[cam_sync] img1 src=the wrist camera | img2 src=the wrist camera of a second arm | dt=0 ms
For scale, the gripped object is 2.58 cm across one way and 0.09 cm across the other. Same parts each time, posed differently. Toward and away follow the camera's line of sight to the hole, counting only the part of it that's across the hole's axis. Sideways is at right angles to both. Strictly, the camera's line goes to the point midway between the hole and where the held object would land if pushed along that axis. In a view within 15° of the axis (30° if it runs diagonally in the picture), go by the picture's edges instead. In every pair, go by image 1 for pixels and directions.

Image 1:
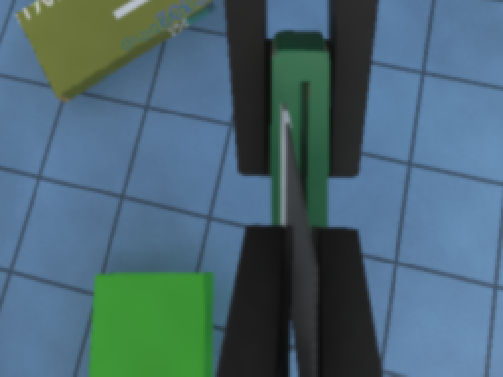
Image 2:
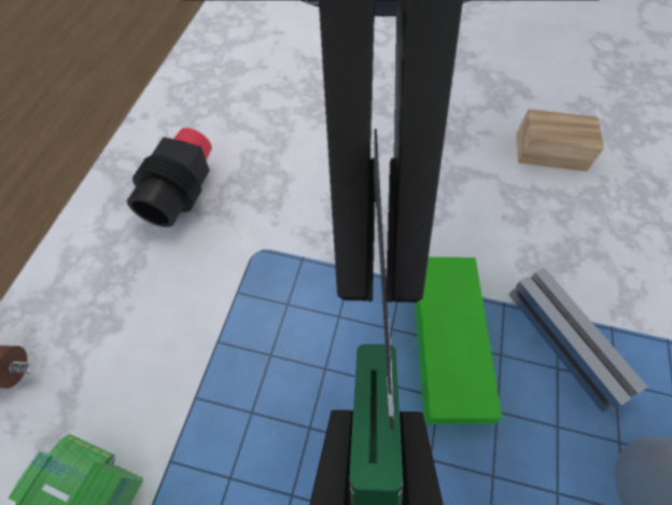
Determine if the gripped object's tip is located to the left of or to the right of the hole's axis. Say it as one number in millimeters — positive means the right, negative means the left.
-3.9
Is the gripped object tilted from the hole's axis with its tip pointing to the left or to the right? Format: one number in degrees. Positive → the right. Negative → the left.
-3
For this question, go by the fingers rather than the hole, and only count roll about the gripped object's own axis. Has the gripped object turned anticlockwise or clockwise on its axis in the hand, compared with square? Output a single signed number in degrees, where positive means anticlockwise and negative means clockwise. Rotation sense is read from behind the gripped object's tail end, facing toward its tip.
0
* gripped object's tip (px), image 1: (283, 173)
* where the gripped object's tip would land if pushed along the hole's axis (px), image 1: (283, 151)
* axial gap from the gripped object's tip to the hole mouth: 10.0 mm

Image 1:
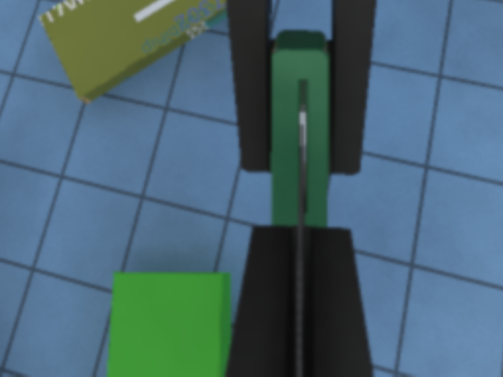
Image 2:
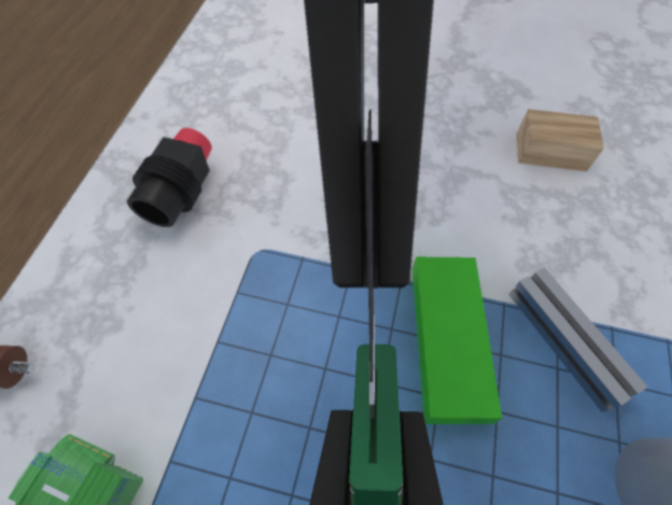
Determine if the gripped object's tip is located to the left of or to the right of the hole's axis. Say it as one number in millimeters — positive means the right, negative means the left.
0.0
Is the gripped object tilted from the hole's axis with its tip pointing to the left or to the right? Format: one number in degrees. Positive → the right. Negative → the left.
0
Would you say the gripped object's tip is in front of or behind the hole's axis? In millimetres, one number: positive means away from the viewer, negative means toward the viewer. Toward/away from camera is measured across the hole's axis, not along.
0.0
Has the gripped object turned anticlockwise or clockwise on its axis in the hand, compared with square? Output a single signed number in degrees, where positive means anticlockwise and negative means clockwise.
0
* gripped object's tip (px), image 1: (302, 176)
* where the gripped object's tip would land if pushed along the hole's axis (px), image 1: (303, 147)
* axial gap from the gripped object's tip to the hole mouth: 13.6 mm

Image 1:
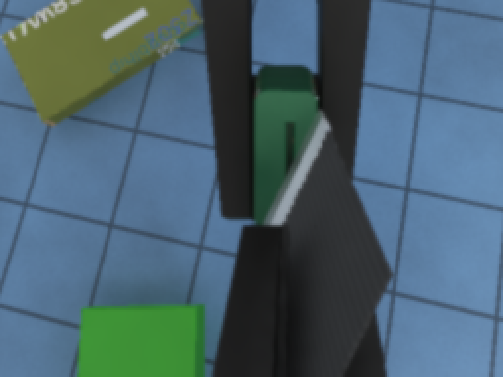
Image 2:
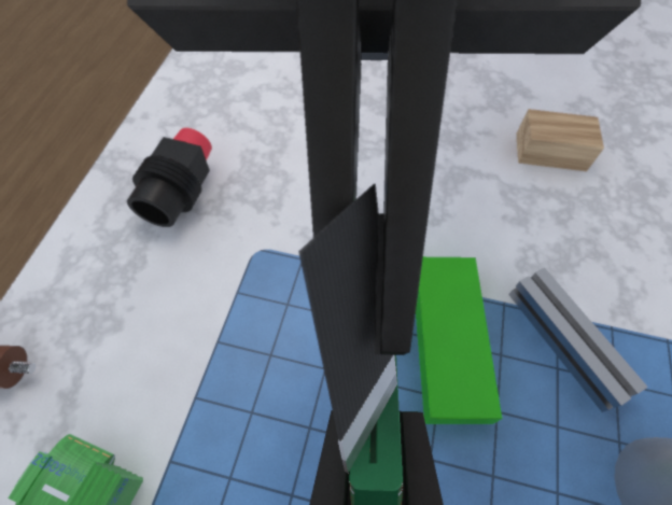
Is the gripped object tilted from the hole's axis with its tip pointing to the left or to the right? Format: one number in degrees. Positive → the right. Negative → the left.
-5
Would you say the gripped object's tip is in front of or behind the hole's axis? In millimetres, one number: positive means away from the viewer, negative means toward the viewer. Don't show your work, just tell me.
-4.0
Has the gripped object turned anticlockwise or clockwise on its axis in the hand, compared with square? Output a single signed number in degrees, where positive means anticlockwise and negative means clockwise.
-25
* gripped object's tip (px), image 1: (289, 175)
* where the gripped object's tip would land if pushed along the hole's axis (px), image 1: (289, 174)
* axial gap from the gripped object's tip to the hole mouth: 0.6 mm

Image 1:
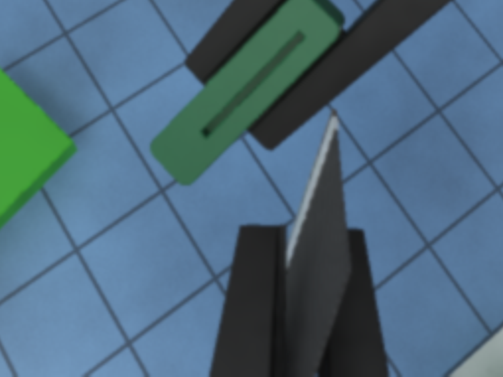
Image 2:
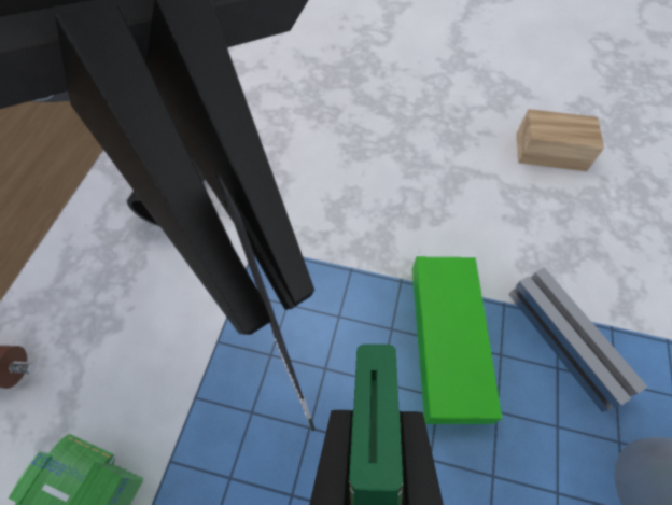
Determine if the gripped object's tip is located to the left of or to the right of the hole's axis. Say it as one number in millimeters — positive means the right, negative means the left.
17.1
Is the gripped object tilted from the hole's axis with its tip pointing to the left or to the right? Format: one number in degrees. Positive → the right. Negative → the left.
-9
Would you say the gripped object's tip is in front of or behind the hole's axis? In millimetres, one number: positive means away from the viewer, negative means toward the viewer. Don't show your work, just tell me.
7.4
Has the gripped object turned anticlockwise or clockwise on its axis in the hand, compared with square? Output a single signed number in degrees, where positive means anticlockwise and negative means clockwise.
-17
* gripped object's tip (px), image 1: (311, 176)
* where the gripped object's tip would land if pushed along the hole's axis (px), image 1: (313, 171)
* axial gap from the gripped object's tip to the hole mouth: 2.8 mm

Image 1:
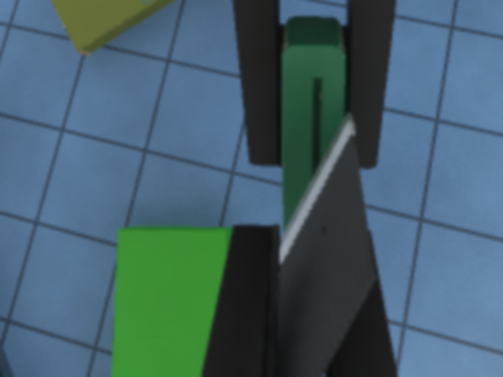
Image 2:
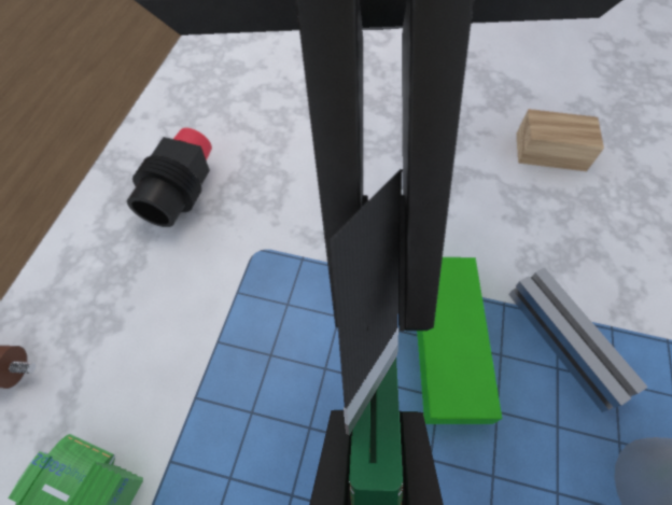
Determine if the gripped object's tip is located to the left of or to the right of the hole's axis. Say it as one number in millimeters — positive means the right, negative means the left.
-0.2
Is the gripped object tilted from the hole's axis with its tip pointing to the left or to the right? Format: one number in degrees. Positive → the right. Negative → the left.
0
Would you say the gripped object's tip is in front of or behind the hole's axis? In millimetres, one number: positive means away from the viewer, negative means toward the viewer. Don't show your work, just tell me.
4.3
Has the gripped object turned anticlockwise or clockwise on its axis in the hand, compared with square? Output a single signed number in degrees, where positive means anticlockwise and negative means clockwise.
-27
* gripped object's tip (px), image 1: (316, 176)
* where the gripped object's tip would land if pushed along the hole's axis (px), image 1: (316, 171)
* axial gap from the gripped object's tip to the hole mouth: 1.9 mm
